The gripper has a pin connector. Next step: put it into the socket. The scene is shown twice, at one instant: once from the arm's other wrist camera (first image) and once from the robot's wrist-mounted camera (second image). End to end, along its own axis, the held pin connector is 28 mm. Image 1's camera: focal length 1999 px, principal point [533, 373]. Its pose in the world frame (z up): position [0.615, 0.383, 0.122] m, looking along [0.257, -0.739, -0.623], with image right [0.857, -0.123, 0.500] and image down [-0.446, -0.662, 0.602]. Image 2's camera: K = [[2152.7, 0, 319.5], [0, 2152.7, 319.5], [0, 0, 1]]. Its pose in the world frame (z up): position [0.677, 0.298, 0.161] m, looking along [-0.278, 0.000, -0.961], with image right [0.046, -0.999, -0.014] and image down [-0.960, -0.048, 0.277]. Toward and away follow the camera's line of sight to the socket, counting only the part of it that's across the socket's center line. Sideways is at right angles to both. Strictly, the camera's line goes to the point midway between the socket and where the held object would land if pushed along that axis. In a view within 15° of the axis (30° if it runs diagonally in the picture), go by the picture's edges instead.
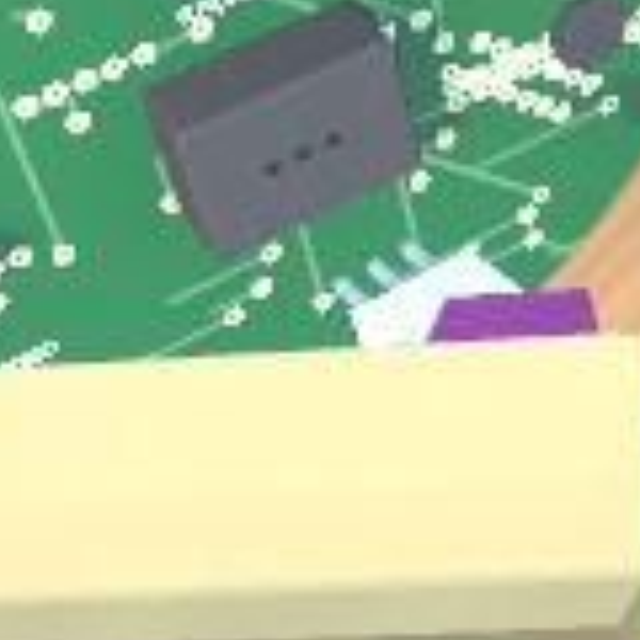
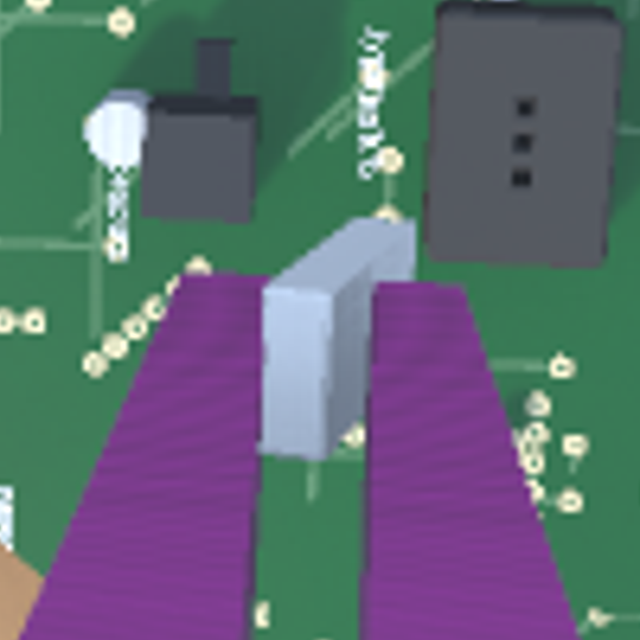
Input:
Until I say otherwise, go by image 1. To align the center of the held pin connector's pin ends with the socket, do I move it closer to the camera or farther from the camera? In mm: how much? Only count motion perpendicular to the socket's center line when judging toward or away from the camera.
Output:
Farther, 9.6 mm

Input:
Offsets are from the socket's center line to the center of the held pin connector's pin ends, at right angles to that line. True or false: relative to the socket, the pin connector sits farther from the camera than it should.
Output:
False

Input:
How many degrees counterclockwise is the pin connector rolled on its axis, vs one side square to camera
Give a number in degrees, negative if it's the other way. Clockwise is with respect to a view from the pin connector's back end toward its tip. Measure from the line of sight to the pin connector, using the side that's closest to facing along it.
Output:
-26

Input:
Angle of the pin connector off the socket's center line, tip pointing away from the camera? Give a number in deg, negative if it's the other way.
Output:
12

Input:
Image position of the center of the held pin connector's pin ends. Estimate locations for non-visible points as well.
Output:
[373, 265]

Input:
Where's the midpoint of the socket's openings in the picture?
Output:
[305, 155]

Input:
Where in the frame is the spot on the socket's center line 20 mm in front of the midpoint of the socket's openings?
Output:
[429, 309]

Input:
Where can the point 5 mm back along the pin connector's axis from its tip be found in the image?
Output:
[408, 295]

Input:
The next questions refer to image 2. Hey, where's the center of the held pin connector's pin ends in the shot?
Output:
[404, 271]

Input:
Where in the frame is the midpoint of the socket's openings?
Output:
[524, 142]

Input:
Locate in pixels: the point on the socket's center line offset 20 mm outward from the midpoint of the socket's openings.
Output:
[549, 206]

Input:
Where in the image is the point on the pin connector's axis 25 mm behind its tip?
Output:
[305, 364]

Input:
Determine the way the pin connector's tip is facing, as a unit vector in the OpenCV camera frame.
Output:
[0.24, -0.21, 0.95]

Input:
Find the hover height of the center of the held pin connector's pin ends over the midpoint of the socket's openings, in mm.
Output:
22.6 mm

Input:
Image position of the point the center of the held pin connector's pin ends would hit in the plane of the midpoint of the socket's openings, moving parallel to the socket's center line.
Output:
[396, 190]

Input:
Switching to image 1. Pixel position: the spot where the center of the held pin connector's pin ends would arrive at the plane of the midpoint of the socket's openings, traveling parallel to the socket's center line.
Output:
[231, 86]
